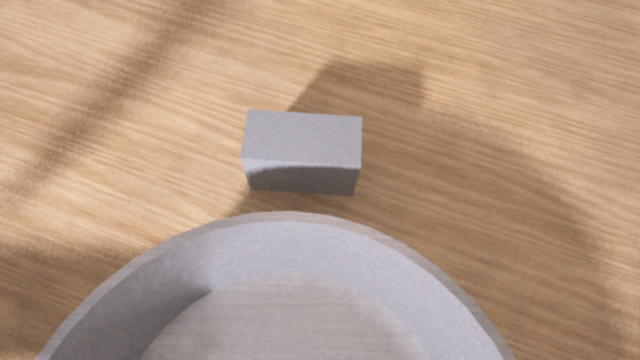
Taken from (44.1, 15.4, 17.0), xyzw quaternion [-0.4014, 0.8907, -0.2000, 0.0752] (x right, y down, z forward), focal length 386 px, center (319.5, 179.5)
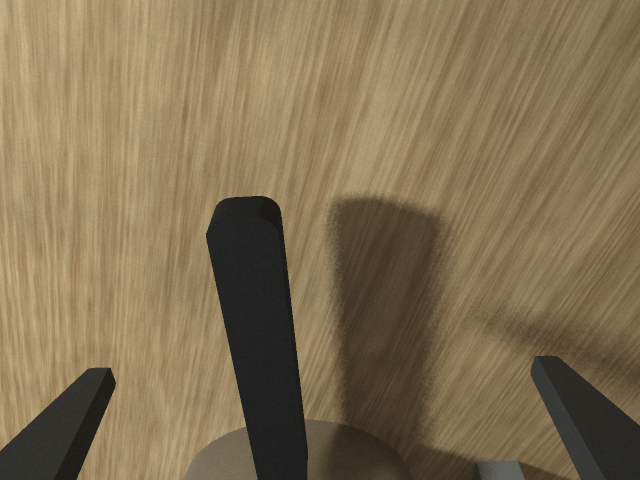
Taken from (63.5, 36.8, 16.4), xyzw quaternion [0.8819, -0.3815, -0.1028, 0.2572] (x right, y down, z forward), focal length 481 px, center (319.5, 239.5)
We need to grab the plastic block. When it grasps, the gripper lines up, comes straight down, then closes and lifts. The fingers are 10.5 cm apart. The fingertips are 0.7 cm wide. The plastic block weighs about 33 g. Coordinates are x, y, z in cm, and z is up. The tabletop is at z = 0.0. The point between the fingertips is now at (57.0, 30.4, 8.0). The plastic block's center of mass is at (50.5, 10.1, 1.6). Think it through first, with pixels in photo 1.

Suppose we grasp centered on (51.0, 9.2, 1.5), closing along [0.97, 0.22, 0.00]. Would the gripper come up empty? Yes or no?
Open fingertips: (225, 83) and (408, 199)
Their height above the table: 1.5 cm
Way in: clear.
The fingers overlap it by 1.7 cm from their tips.
They meet a corner or a slope.
That's too steep for friction to hold.
Answer: Yes
